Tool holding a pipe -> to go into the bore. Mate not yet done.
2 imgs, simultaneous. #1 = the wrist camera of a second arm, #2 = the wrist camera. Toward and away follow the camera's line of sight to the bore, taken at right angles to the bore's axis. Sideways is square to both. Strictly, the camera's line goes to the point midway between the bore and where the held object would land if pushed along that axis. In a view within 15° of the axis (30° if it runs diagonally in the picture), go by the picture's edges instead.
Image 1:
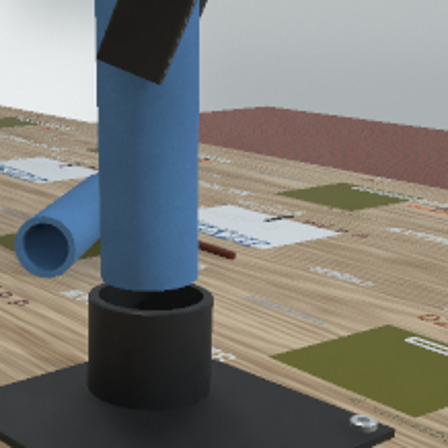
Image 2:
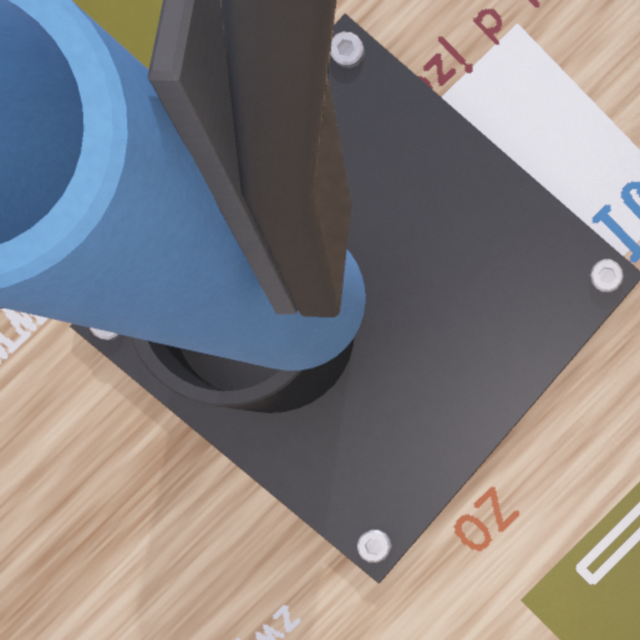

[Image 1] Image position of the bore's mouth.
[150, 294]
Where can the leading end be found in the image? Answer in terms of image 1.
[149, 275]
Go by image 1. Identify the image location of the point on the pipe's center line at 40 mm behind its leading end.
[147, 118]
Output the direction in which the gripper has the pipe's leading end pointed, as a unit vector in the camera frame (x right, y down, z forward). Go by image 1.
[0.04, 0.96, 0.28]
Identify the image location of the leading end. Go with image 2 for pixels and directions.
[290, 296]
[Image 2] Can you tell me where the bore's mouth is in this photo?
[223, 310]
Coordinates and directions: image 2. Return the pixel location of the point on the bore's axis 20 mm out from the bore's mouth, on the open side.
[178, 291]
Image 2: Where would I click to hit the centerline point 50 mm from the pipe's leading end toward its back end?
[180, 239]
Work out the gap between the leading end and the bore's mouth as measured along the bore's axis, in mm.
9.1 mm
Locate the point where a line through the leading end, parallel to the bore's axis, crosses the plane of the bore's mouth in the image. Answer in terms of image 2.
[304, 304]
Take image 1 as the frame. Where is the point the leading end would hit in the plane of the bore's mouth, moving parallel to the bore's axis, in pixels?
[148, 310]
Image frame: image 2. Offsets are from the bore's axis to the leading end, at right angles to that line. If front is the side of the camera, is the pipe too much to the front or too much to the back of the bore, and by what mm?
Too much to the front, 11.9 mm.
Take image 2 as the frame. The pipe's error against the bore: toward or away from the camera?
Toward
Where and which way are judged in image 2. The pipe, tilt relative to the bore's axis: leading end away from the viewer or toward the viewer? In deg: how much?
away, 2°
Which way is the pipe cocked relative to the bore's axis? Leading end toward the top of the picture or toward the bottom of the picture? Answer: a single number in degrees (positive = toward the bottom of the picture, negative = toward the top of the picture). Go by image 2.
-1
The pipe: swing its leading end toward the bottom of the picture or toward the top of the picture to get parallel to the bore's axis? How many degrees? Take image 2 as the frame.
down, 1°
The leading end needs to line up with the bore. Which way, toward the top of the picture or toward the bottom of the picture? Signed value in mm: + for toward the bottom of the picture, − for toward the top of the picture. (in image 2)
7.0
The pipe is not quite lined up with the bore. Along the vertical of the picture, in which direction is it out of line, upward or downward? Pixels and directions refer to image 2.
Upward
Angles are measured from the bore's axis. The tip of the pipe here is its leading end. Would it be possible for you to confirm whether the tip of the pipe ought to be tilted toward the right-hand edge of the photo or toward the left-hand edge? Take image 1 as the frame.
It ought to be tilted toward the left-hand edge.
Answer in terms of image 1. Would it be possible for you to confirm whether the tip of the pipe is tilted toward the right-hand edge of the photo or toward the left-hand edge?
It is tilted toward the right-hand edge.
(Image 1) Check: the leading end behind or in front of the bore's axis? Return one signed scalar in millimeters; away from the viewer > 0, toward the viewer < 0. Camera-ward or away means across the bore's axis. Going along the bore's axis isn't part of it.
-13.8
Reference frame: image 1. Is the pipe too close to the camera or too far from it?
Too close
